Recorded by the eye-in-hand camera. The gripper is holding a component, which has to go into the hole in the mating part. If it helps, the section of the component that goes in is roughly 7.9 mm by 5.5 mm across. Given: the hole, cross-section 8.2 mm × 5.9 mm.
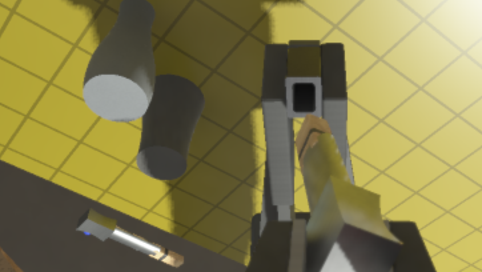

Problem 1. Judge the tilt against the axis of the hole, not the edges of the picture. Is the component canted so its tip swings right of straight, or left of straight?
Left
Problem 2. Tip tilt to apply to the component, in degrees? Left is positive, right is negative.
-4.6°
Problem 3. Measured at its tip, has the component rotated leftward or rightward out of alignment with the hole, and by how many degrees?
Leftward, 4.6°
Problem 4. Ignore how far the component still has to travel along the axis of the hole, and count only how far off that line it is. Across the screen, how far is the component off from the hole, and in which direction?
1.8 mm to the right
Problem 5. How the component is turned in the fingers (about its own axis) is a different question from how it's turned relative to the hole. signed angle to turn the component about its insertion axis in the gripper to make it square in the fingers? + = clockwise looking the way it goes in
-24.7°
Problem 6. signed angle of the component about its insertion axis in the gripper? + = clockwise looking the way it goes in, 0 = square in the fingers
+24.7°
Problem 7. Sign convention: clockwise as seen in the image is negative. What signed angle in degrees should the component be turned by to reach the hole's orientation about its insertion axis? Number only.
25.6
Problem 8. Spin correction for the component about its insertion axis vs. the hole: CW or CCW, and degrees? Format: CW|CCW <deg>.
CCW 25.6
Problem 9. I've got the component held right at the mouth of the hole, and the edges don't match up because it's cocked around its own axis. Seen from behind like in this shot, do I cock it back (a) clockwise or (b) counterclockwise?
b
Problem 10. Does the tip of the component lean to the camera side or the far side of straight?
It leans to the far side, by 12.2°.
